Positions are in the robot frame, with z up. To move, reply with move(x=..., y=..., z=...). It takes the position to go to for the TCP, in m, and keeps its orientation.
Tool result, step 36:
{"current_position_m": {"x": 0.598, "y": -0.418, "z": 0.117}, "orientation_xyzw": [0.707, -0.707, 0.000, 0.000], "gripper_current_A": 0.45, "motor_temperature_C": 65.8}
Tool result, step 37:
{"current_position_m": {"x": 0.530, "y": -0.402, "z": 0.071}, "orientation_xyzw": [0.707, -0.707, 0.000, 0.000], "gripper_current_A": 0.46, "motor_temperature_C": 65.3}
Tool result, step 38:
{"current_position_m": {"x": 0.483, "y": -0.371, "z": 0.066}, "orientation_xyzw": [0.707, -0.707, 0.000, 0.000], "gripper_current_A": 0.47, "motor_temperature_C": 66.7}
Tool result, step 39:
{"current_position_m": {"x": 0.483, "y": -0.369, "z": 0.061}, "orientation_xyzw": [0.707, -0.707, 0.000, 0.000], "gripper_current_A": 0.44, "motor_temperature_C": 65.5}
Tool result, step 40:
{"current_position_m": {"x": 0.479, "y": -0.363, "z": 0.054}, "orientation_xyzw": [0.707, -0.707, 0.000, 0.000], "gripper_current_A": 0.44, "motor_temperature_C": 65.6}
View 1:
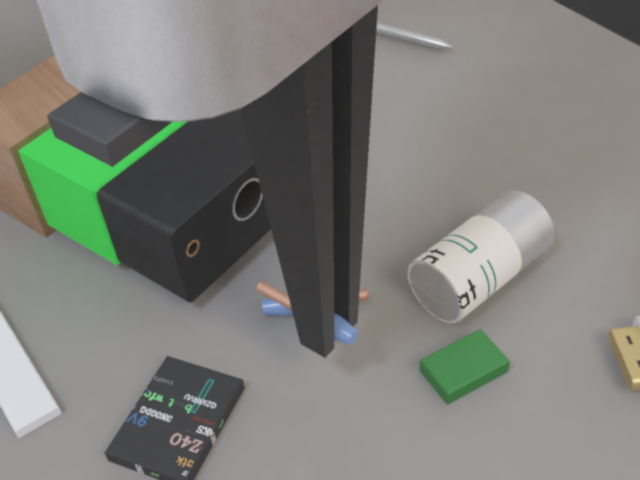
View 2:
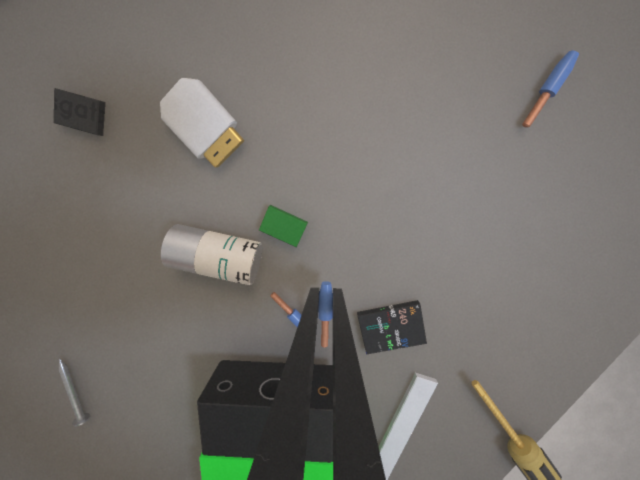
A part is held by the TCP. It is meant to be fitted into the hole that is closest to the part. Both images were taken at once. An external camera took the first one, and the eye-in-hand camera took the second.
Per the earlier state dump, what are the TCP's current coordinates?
{"x": 0.479, "y": -0.363, "z": 0.054}
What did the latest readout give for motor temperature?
65.6 C
